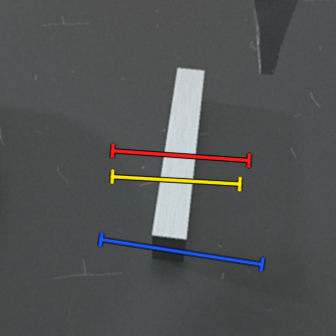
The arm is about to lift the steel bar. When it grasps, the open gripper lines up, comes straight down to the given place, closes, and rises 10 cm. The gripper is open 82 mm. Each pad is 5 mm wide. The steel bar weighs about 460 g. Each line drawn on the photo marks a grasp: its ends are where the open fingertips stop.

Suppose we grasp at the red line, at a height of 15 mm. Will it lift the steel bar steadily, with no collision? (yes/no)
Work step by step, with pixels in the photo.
Open fingertips: (112, 150) and (248, 160)
Way in: clear.
The fingers overlap it by 12 mm from their tips.
Width at the pads: 17 mm
Once gripped, the pads press on it head-on.
Weight: about 460 g
Center of mass: (180, 156), 1 mm horizontally from the middle of where it's gripped
The pads can hold that.
Answer: yes
